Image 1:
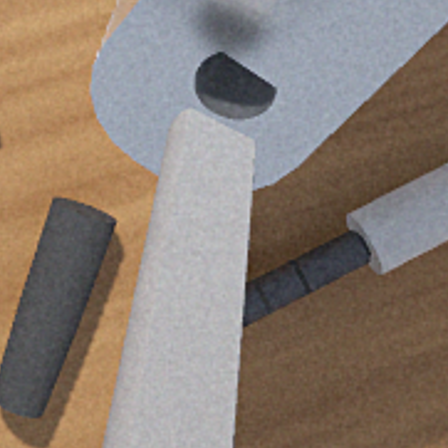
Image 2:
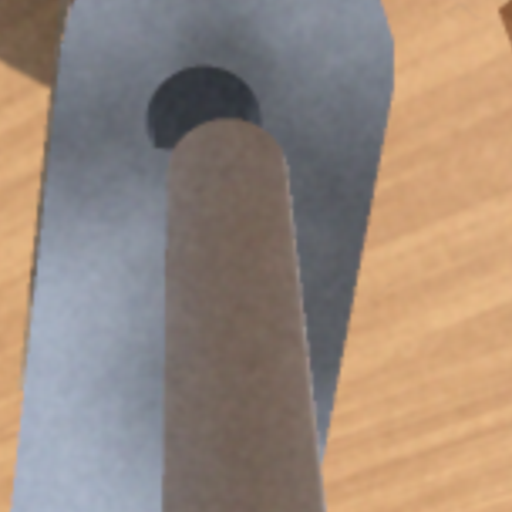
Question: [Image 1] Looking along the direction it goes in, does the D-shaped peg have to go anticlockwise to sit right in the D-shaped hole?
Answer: No

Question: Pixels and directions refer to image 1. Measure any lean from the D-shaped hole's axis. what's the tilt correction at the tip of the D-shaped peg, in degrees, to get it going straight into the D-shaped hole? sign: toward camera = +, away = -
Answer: +3°

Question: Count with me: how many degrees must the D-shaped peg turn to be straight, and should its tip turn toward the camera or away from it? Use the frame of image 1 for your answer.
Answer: 3 degrees, toward the camera.

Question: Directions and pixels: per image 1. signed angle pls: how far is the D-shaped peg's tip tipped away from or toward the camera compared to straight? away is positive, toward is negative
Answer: +3°

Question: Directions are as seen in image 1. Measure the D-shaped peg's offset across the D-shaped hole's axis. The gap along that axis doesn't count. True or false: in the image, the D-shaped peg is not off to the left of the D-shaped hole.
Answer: False

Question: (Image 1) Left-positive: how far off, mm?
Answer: 1.5 mm
